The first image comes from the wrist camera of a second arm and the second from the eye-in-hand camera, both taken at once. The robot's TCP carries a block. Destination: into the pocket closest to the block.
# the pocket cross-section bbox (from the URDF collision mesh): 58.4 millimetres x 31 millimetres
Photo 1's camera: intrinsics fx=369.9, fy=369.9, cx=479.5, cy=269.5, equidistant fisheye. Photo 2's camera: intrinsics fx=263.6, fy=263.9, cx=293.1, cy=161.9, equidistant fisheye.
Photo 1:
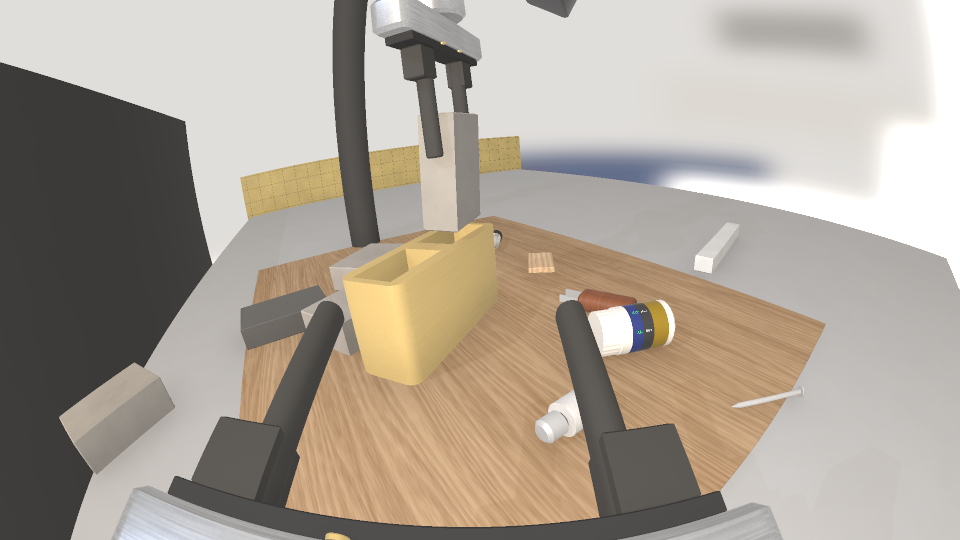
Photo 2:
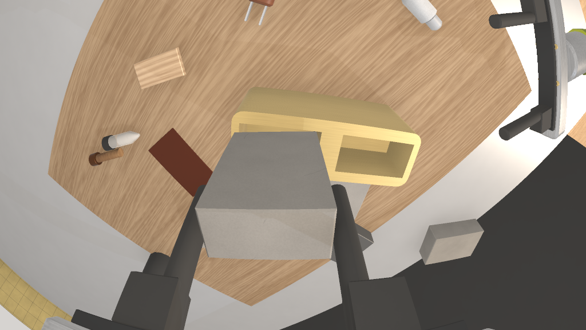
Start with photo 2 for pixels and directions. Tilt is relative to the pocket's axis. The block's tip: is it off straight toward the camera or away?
Away, by 4°.

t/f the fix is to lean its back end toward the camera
false

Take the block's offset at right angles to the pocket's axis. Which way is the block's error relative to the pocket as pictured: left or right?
Left

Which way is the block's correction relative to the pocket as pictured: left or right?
Right

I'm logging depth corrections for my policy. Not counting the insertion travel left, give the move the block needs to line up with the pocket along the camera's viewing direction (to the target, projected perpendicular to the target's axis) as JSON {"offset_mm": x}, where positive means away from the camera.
{"offset_mm": 2}

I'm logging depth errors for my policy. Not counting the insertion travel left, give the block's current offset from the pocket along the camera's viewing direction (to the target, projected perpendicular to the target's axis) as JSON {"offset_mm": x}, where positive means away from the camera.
{"offset_mm": -2}

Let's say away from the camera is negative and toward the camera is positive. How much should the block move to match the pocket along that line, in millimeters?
-2 mm

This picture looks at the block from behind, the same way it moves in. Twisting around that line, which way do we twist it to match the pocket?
Clockwise.

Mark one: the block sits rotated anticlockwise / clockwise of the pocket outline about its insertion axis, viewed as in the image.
anticlockwise
